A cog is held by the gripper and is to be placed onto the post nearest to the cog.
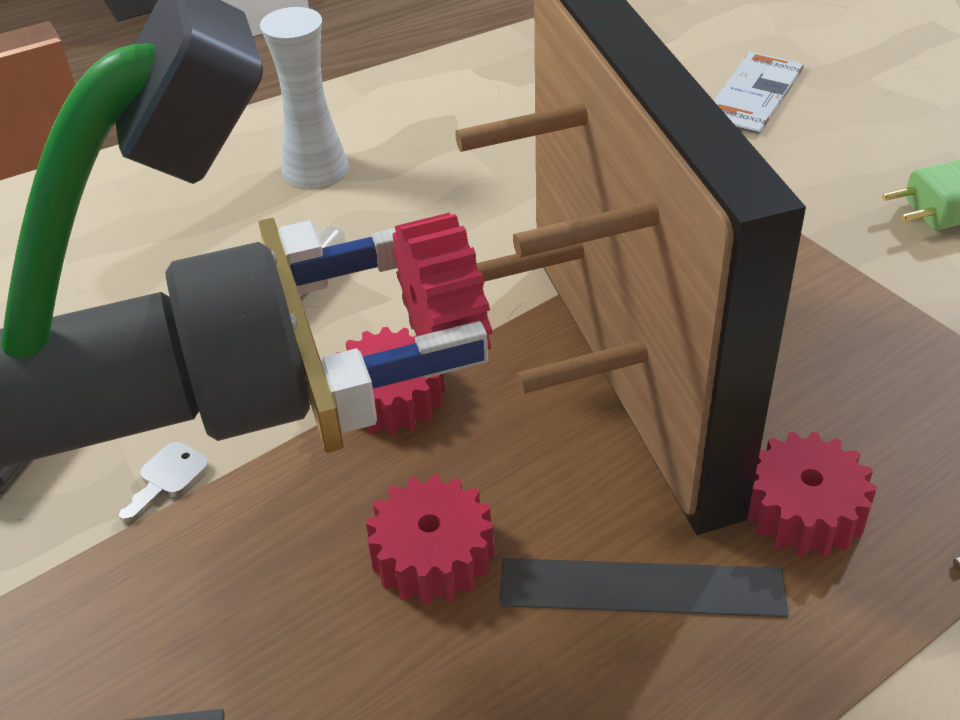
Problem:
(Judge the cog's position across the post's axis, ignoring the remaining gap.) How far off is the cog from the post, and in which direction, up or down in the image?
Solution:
8.8 mm down

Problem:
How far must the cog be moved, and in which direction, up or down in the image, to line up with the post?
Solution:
8.8 mm up

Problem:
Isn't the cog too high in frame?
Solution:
No

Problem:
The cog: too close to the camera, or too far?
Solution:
Too close

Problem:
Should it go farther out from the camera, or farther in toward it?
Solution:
Farther out from the camera, 7.6 mm.

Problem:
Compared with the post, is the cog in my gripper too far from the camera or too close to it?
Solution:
It's too close to the camera.
